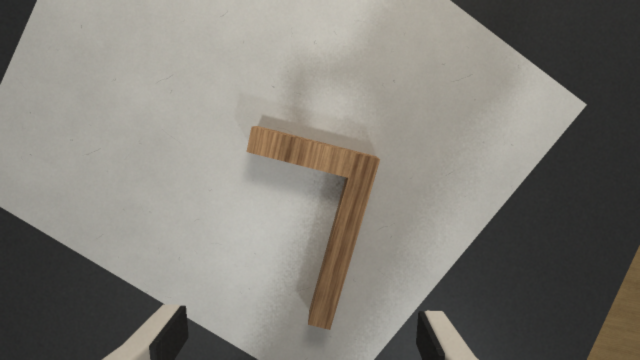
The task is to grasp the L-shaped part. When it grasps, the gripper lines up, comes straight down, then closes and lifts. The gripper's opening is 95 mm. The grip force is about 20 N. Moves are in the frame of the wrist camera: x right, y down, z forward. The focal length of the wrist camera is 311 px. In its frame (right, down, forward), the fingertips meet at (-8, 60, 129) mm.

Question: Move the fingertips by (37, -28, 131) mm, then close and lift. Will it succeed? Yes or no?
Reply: Yes

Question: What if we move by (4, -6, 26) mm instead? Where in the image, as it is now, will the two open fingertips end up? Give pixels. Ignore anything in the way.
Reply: (218, 284) and (408, 289)

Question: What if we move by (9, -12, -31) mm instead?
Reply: (174, 327) and (477, 335)
